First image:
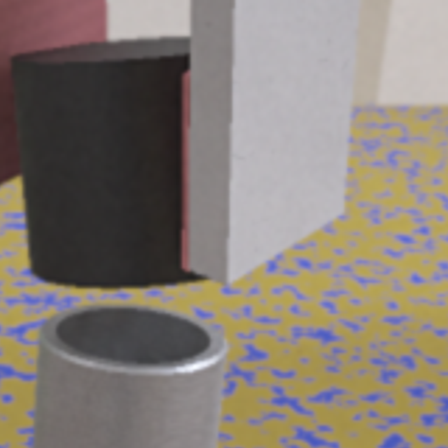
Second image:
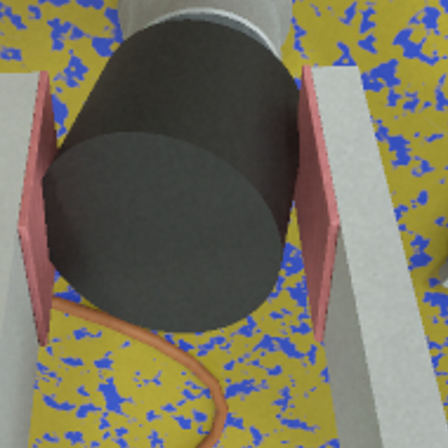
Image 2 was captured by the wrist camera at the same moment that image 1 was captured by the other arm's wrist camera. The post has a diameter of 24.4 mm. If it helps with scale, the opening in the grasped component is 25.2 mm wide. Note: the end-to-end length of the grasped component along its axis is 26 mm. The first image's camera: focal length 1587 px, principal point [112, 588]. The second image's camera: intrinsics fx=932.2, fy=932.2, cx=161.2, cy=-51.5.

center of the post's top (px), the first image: [133, 334]
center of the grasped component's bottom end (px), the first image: [145, 262]
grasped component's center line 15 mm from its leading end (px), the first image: [138, 140]
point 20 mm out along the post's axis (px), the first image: [145, 178]
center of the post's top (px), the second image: [201, 82]
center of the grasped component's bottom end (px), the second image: [200, 110]
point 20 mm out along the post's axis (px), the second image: [197, 165]
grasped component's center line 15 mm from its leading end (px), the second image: [175, 179]
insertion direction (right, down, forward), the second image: [0.06, -0.41, 0.91]
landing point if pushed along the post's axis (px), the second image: [201, 75]
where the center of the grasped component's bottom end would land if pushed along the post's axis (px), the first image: [140, 332]
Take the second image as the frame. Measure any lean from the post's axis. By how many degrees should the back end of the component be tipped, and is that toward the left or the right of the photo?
10°, toward the right.
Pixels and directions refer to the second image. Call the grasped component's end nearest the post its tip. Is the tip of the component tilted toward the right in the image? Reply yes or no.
yes
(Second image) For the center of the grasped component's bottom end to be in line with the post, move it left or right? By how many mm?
0.0 mm
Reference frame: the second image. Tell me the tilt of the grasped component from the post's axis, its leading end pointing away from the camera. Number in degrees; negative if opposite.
-1
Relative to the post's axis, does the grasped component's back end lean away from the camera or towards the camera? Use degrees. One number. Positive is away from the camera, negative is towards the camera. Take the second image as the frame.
1
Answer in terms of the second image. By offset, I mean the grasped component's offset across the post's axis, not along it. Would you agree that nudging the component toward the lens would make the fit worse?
Yes
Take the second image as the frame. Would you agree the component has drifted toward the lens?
Yes
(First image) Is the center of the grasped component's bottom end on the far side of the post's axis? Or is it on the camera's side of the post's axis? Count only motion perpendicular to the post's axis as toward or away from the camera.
far side
